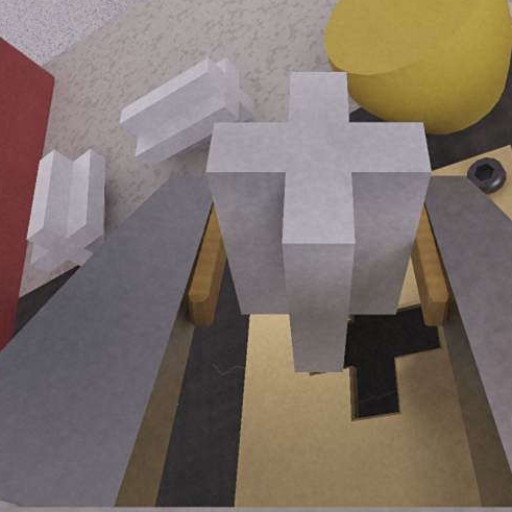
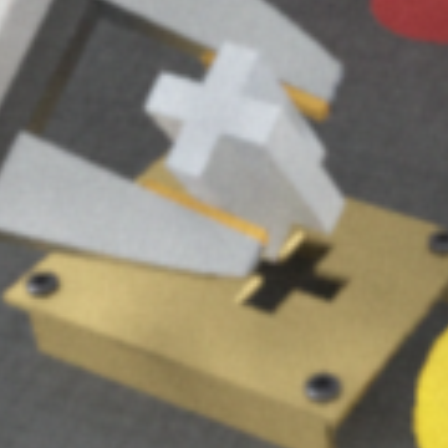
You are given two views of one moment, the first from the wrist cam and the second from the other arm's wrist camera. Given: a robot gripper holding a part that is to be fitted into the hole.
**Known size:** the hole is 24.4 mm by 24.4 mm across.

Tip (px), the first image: (318, 293)
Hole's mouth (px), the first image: (370, 337)
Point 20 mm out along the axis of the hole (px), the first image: (308, 295)
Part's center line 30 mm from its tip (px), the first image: (318, 178)
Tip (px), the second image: (284, 201)
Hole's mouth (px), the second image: (287, 272)
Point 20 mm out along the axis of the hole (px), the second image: (279, 188)
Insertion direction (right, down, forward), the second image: [0.03, 0.70, 0.71]
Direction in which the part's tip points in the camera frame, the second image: [0.27, 0.26, 0.93]
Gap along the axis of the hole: 17.8 mm
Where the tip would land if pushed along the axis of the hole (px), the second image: (291, 275)
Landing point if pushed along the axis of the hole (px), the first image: (372, 329)
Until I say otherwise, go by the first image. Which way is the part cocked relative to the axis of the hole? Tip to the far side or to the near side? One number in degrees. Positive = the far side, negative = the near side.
+25
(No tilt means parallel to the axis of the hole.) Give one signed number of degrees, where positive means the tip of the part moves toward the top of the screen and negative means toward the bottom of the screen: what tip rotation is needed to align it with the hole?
20
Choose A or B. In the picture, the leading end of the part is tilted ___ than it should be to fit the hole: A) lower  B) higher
A
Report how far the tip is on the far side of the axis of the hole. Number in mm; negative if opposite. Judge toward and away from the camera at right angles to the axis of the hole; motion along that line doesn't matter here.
+0.3
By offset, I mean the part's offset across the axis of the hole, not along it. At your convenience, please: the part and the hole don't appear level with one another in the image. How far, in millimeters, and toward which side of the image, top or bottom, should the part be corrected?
Toward the bottom, 1.2 mm
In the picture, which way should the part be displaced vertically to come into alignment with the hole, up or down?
Down
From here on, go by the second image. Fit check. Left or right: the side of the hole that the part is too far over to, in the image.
Right
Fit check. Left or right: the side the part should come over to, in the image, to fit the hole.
Left
